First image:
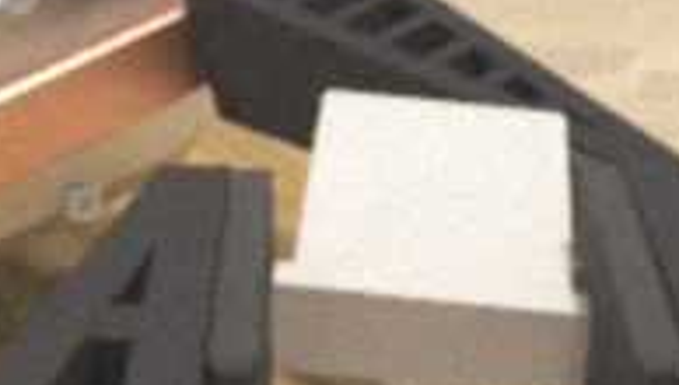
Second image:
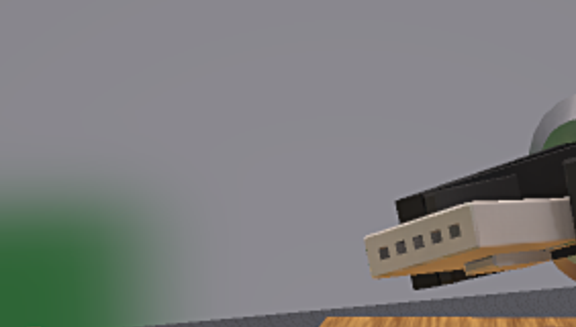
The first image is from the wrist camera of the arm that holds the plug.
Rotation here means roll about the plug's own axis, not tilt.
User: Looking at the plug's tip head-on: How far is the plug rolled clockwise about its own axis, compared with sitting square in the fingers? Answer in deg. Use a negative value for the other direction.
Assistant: -4

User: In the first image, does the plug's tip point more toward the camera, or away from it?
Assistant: Away

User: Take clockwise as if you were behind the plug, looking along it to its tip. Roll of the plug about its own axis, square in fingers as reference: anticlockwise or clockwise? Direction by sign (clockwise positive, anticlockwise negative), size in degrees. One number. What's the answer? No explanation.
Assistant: 4

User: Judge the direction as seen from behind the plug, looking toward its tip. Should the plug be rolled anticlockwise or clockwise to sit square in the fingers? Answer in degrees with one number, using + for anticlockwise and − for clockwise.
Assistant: 4
